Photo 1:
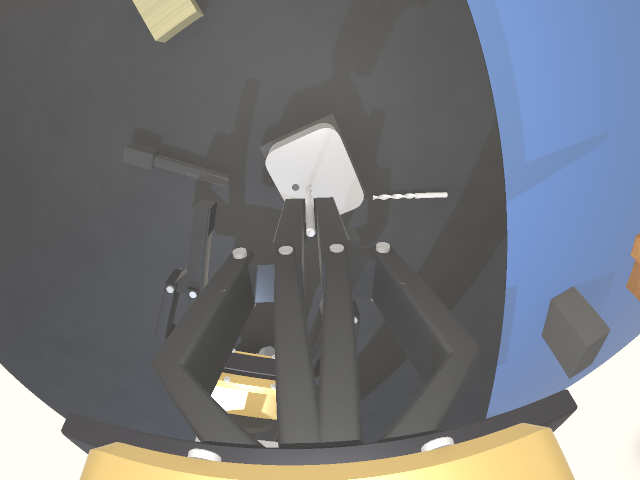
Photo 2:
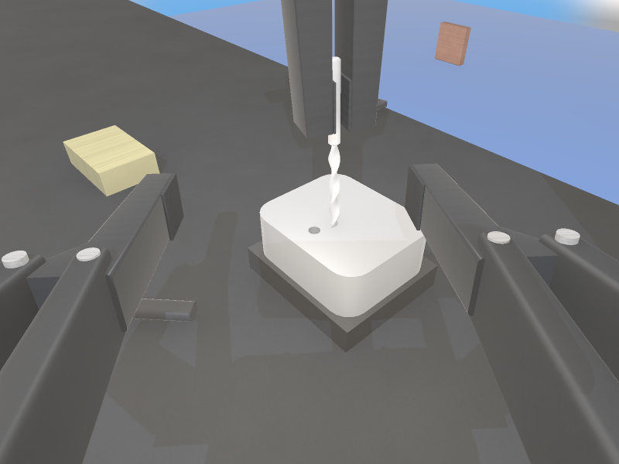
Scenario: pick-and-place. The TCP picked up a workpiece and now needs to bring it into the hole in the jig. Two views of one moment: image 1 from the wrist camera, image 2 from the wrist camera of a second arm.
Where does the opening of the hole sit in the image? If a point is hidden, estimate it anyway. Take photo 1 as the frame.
(295, 187)
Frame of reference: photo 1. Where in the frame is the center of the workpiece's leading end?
(308, 186)
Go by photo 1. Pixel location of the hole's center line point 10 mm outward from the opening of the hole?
(295, 193)
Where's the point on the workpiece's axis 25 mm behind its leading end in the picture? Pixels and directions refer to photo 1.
(309, 201)
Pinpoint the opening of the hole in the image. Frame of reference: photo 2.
(314, 230)
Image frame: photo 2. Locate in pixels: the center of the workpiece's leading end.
(334, 225)
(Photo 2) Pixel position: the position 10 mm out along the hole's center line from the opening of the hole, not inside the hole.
(314, 209)
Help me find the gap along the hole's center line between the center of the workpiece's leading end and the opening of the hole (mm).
0
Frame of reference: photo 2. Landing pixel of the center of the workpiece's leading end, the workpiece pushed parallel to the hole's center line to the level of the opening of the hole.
(334, 225)
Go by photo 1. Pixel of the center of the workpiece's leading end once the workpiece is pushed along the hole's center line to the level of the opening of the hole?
(308, 186)
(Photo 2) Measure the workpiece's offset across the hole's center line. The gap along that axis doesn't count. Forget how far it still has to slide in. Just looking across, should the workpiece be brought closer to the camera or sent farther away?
closer
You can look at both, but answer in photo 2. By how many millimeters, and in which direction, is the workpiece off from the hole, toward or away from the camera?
3 mm away from the camera
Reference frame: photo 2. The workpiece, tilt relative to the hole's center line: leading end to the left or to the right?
Right
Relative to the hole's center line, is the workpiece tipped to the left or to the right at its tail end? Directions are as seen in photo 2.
Left
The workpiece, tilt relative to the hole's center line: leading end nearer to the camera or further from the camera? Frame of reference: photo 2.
Nearer
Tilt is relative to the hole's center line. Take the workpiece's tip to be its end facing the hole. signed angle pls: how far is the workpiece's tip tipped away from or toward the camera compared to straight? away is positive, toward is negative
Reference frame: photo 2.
-2°
